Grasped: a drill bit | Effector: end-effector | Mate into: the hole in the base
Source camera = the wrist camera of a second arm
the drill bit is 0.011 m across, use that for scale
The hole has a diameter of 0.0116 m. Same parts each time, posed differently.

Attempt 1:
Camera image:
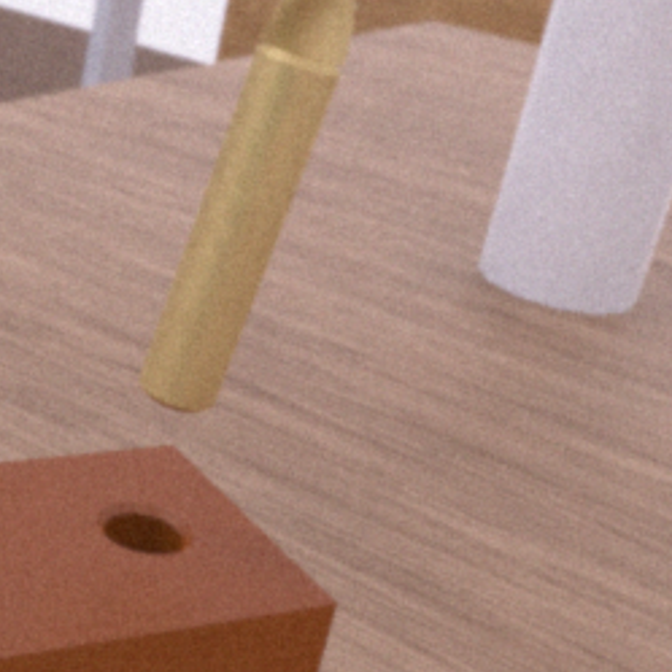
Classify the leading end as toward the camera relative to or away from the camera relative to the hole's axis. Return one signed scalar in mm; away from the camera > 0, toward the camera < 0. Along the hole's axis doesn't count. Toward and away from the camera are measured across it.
3

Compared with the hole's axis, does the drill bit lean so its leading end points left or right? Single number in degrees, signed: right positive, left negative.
-8

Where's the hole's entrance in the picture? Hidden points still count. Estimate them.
[144, 527]

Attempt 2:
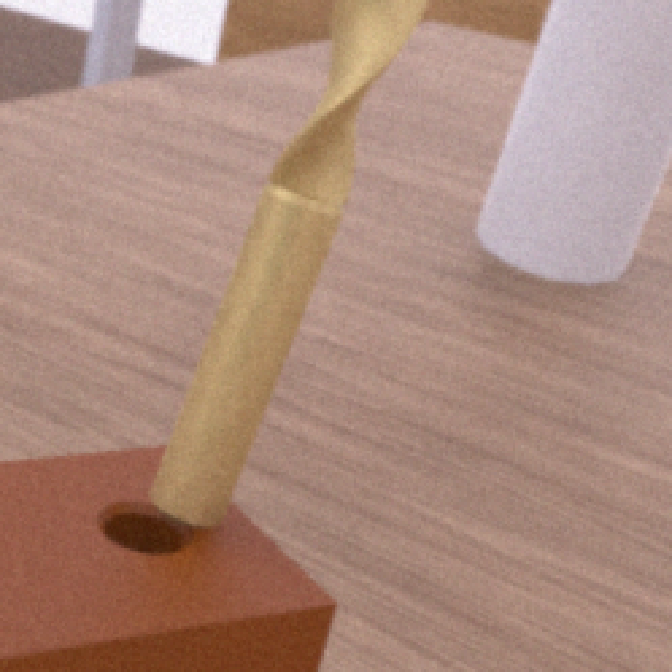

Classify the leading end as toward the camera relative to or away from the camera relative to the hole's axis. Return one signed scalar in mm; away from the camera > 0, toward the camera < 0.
5

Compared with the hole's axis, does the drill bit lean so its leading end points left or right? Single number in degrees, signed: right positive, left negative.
-8

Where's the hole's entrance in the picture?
[144, 527]

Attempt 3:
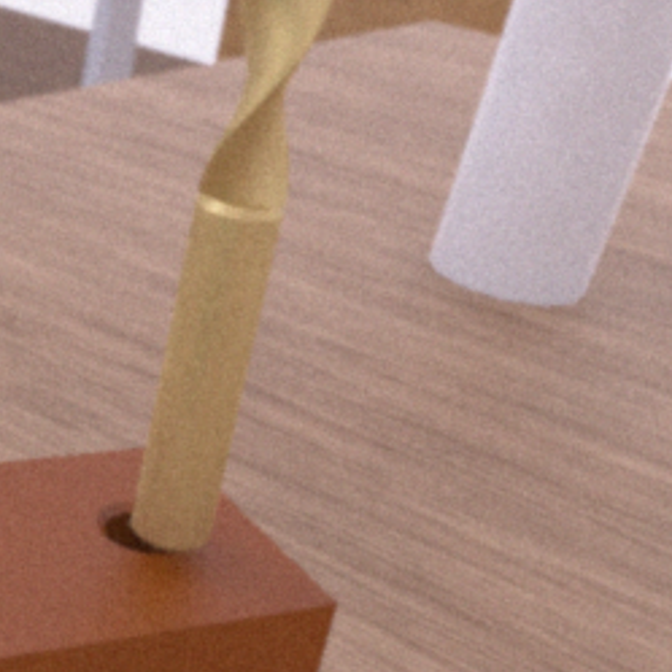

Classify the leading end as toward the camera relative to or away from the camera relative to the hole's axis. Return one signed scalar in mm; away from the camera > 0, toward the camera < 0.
-4

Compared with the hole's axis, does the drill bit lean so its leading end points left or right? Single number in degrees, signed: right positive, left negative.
0

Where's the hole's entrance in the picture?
[144, 527]

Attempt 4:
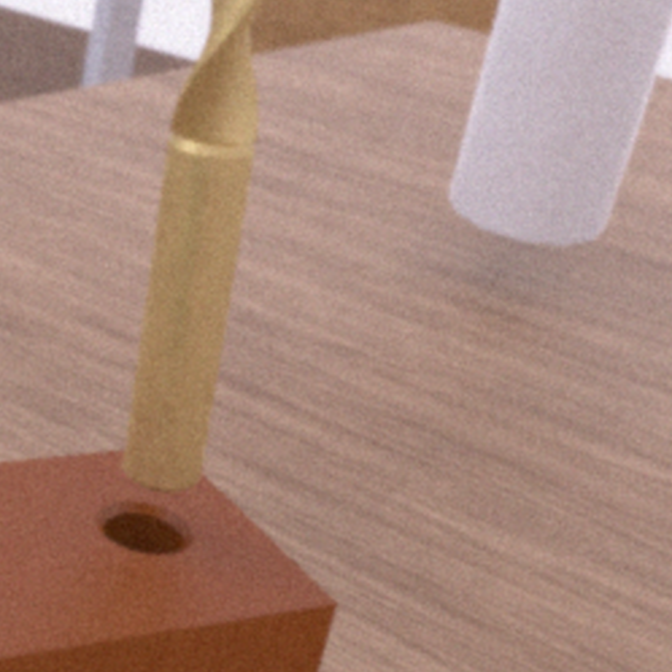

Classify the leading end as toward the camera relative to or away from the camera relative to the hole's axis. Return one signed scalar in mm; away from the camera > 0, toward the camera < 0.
2

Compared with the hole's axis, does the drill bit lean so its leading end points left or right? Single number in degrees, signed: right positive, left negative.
3

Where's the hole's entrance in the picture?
[144, 527]

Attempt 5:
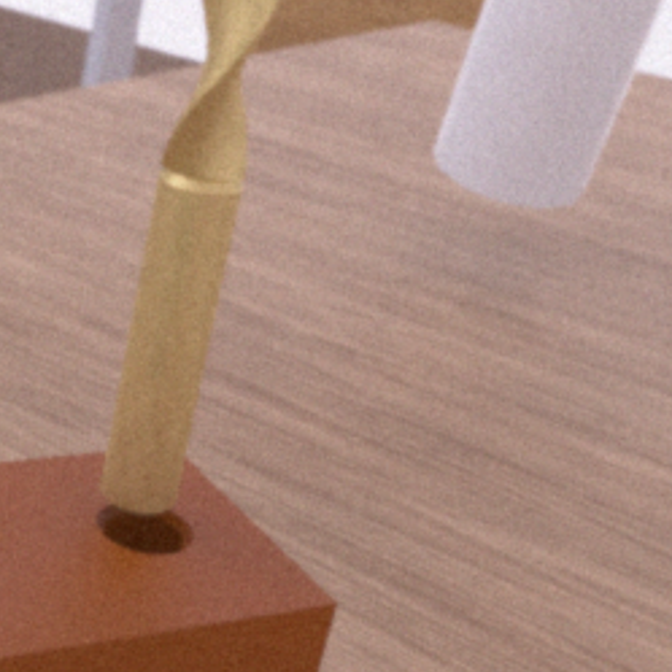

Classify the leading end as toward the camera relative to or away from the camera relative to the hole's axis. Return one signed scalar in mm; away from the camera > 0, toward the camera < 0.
4

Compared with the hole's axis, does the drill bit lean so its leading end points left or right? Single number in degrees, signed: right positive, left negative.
0

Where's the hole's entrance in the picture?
[144, 527]

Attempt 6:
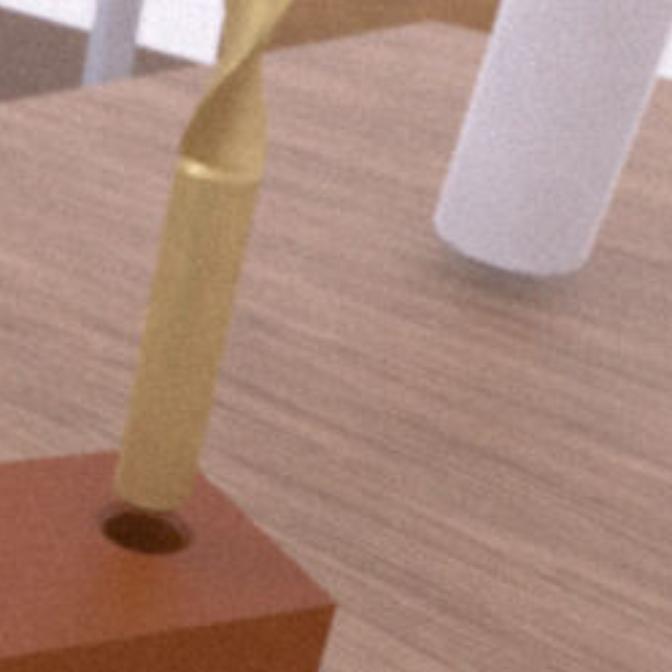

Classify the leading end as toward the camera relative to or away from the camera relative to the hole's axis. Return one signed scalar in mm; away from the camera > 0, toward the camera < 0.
0

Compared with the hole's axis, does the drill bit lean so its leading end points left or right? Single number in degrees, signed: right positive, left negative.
0

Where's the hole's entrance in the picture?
[144, 527]

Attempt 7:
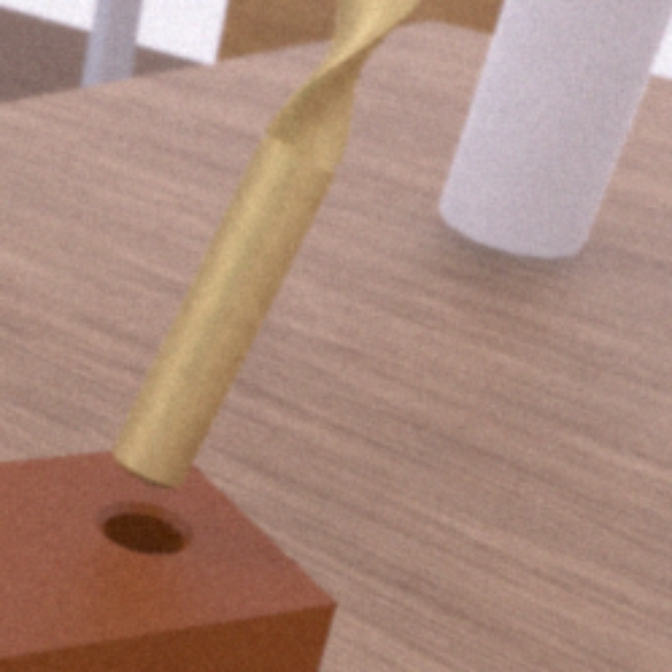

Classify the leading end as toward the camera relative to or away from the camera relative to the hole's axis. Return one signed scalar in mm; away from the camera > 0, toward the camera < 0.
1

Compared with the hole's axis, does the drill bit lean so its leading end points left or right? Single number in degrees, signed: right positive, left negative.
-14

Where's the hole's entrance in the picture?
[144, 527]

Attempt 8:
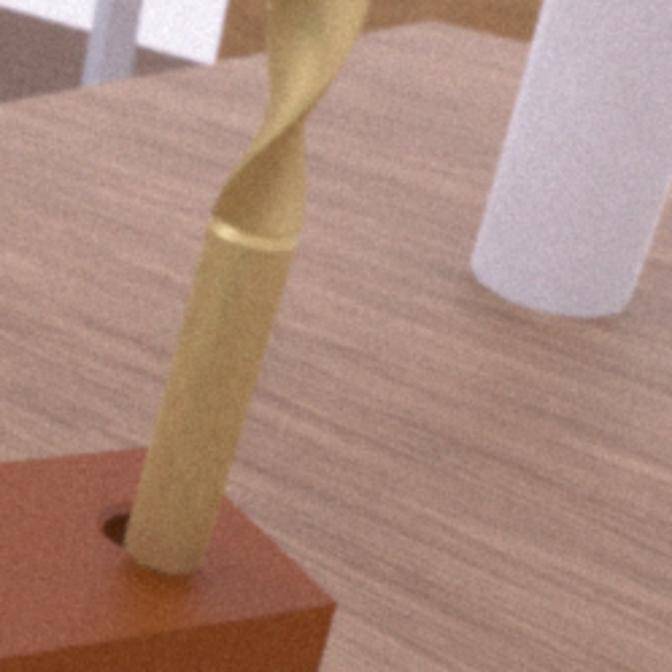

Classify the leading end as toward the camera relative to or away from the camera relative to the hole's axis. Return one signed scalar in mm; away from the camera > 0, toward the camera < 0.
-8

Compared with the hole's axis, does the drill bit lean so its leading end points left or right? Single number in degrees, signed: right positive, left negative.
-3

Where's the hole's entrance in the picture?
[144, 527]
